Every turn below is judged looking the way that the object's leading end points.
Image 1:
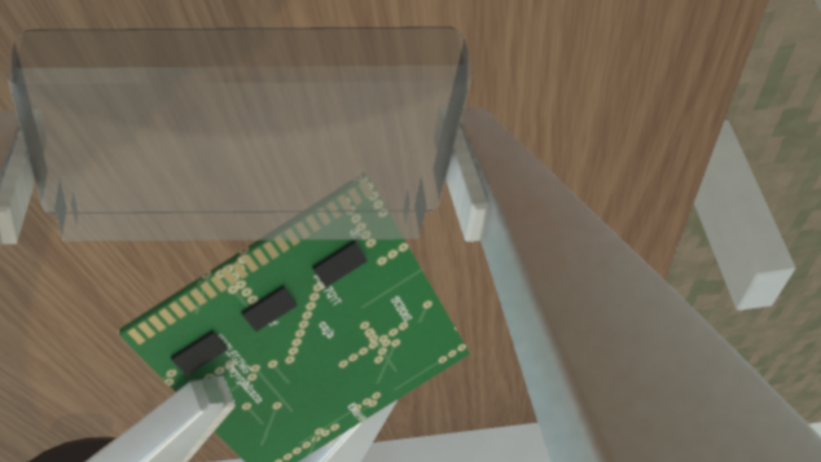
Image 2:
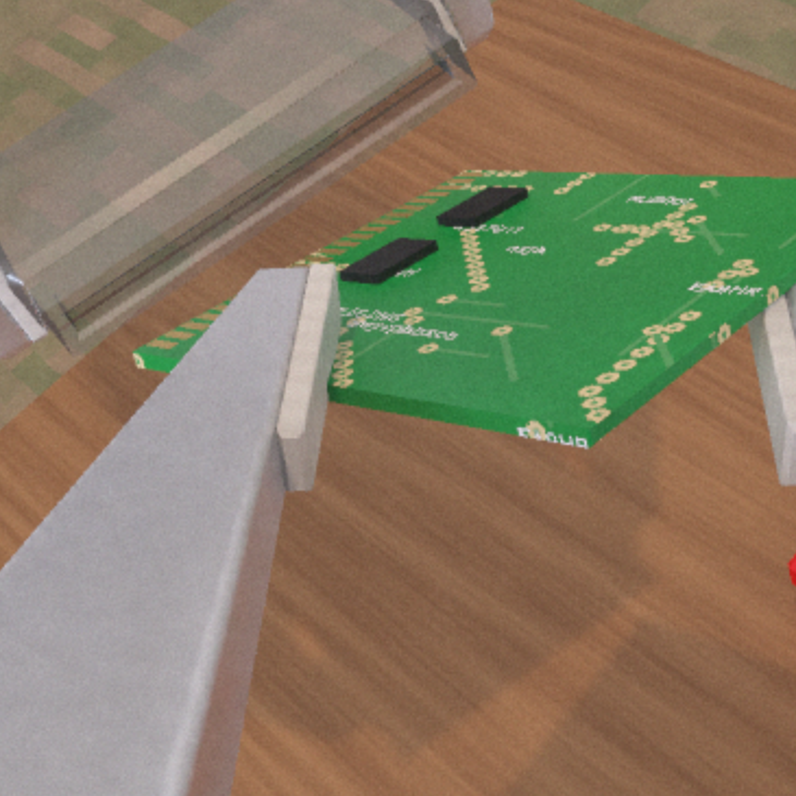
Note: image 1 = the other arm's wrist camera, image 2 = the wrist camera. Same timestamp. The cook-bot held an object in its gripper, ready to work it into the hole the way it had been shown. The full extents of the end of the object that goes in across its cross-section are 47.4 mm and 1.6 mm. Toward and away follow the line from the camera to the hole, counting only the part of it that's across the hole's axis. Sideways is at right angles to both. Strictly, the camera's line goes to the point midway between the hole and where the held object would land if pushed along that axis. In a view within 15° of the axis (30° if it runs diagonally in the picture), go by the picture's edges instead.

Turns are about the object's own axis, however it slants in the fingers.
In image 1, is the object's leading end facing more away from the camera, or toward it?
toward
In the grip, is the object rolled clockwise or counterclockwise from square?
counterclockwise
